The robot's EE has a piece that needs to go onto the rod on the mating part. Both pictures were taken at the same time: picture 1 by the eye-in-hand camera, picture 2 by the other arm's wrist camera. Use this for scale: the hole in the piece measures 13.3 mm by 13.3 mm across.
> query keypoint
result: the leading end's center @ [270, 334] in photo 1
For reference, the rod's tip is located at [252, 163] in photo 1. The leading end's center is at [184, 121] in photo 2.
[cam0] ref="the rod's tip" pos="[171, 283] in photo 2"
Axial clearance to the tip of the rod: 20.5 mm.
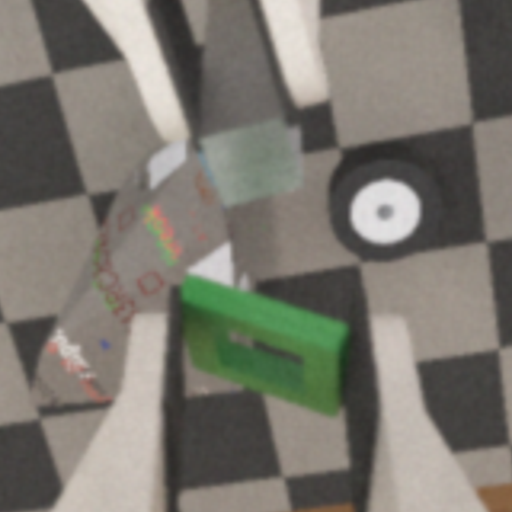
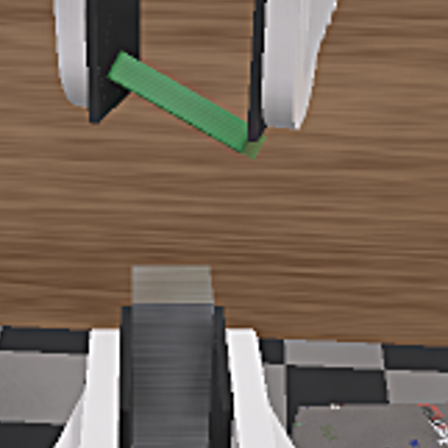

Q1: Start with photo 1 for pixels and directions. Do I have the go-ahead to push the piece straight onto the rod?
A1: Not yet. Swing the piece's tail end 23° to the right and 25° toward the viewer, pivoting on its leading end. Turn it 18° anticlockwise, as seen from its tail end. Move the piece 2 mm to the left and 15 mm toward the viewer. Then slide it straight on.

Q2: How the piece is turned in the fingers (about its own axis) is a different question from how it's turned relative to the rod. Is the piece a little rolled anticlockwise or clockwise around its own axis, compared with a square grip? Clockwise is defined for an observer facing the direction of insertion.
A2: anticlockwise
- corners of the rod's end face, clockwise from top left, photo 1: [199, 139], [281, 116], [304, 186], [224, 207]
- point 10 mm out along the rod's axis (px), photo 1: [252, 201]
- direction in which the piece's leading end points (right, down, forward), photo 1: [0.40, -0.84, 0.37]
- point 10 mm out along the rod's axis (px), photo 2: [173, 224]
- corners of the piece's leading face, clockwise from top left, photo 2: [105, 76], [136, 93], [254, 161], [240, 153]
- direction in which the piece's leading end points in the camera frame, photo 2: [-0.49, 0.85, 0.20]
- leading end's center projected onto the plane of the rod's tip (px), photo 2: [181, 239]
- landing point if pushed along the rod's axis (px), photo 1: [268, 248]
